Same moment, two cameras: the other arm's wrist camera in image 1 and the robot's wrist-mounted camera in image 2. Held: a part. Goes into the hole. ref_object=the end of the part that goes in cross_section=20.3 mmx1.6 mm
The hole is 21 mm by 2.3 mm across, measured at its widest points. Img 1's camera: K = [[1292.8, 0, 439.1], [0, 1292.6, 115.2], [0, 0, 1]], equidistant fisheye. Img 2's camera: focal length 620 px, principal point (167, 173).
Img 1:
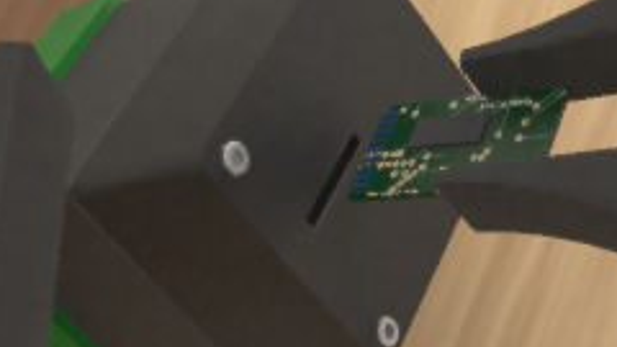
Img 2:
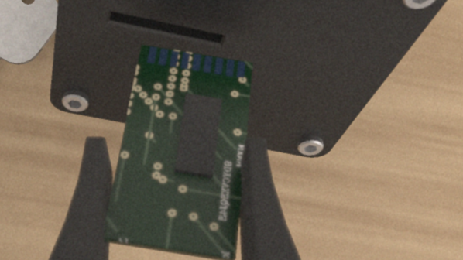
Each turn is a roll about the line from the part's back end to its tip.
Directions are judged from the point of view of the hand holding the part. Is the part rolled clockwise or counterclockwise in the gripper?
clockwise
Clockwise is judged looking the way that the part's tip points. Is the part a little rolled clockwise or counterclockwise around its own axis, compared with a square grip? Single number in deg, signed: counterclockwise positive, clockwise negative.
-6
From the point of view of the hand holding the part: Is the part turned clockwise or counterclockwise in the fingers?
clockwise
